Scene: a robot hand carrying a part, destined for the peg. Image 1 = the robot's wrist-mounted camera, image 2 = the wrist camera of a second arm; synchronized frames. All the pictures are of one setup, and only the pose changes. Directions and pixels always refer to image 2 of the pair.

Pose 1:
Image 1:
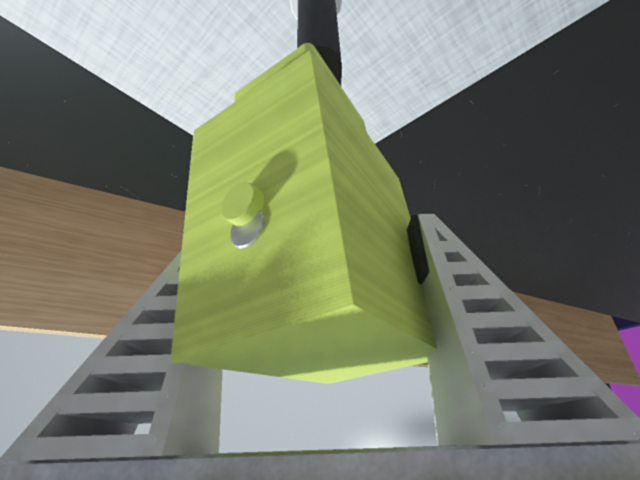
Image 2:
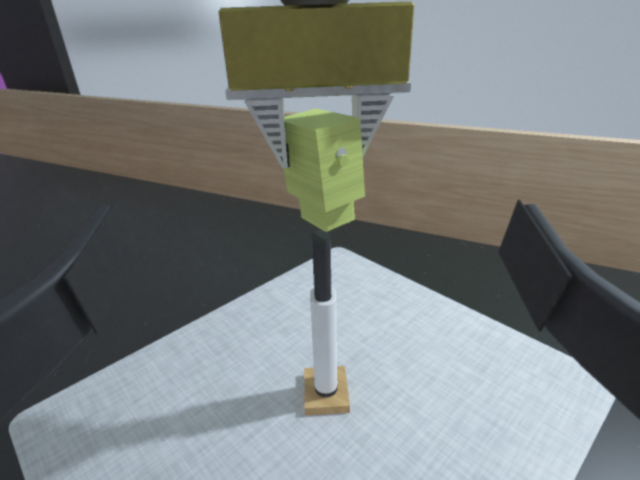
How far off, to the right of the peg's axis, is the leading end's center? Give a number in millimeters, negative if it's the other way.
5

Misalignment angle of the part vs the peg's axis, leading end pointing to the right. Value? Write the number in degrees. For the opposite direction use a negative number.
5

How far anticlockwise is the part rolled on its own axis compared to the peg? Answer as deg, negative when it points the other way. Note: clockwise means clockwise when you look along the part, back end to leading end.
32

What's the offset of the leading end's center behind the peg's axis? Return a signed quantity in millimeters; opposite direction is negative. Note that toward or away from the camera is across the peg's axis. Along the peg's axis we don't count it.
0

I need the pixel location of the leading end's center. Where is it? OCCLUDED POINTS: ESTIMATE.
(327, 218)

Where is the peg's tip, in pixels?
(320, 236)

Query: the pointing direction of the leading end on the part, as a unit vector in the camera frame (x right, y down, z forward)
[0.11, 0.86, 0.51]

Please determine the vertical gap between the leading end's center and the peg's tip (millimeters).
15 mm

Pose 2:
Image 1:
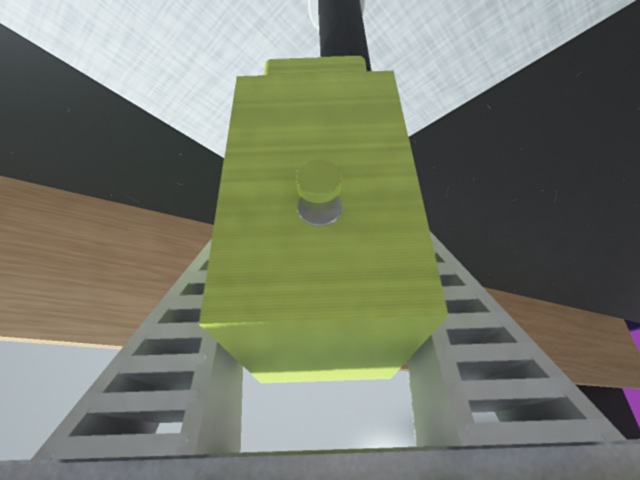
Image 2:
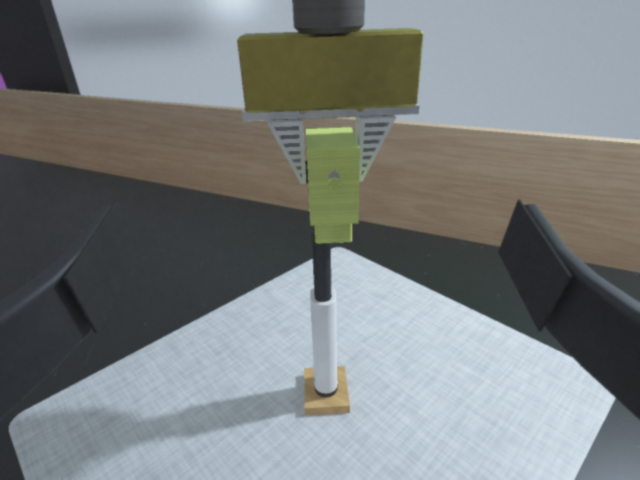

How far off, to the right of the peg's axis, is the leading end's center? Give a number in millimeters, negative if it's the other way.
8

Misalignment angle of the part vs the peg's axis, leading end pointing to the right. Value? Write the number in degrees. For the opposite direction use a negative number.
0

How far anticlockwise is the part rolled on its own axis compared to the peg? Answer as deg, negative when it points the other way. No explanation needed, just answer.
0

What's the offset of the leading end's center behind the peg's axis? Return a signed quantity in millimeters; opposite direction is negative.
5

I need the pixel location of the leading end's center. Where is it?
(332, 232)

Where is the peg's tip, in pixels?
(320, 236)

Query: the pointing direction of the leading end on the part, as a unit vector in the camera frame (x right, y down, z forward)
[0.03, 0.86, 0.50]

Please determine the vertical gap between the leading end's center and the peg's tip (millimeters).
1 mm

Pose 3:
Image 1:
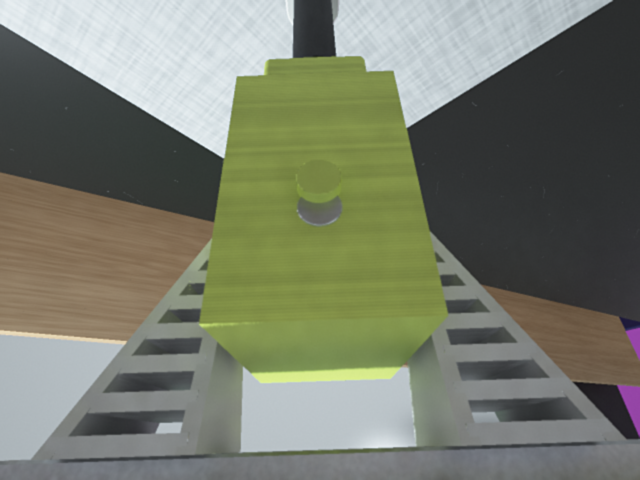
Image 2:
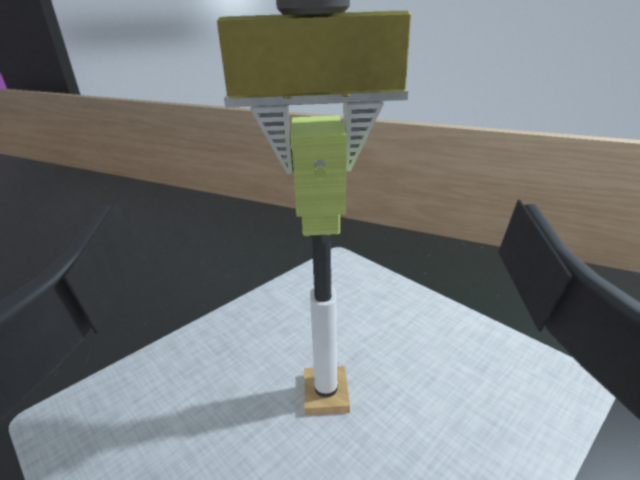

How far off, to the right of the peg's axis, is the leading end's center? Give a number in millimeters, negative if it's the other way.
0

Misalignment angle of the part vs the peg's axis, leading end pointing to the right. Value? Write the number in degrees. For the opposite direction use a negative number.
0

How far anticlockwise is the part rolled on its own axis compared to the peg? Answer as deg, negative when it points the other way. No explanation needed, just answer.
0

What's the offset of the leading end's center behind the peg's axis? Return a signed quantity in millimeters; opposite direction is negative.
0

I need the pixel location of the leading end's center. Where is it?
(320, 224)

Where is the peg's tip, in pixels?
(320, 236)

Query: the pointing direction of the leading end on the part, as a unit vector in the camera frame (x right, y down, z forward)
[0.03, 0.86, 0.50]

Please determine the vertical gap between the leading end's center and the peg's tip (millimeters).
10 mm

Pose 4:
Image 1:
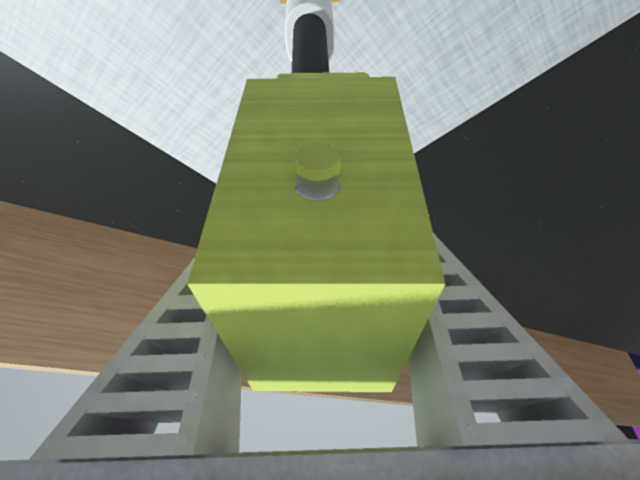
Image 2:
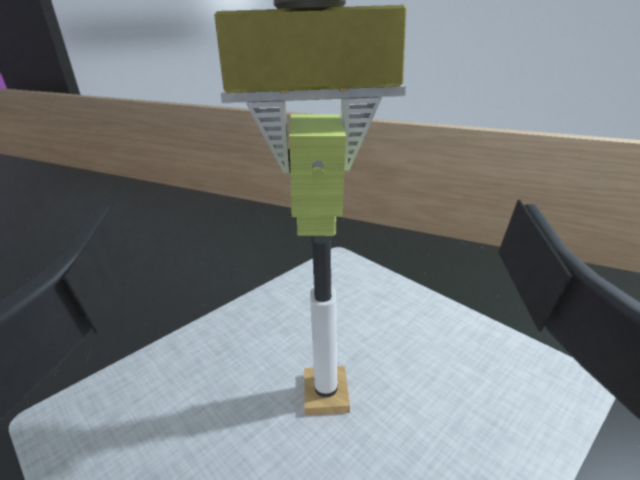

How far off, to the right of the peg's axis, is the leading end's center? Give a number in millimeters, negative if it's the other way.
-3

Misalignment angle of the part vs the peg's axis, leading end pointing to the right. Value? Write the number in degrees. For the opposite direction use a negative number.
-2

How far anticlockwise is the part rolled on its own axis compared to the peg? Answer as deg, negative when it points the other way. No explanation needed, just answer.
0

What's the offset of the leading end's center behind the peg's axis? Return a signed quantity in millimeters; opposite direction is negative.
-4

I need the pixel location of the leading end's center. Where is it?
(315, 224)

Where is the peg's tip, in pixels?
(320, 236)

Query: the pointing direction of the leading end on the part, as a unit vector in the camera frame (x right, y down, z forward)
[-0.01, 0.85, 0.53]

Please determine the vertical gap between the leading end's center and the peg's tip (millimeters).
12 mm
